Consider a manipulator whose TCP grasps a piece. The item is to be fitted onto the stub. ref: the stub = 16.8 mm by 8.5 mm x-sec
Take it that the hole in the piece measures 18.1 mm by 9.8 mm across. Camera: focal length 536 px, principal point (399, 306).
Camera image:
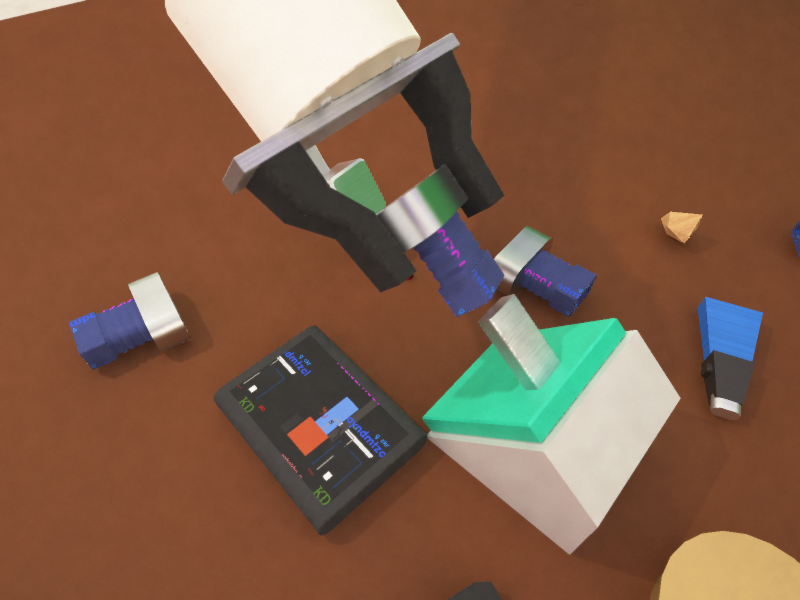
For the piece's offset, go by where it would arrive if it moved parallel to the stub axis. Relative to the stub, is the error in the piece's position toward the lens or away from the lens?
Away from the lens
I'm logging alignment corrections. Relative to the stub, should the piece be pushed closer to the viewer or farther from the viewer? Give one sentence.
It should be pushed closer to the viewer.
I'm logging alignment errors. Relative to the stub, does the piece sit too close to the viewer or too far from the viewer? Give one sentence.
It sits too far from the viewer.
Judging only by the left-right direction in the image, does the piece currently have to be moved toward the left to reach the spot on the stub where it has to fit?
No
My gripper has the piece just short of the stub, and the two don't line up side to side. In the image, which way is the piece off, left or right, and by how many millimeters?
Left, 2.0 mm
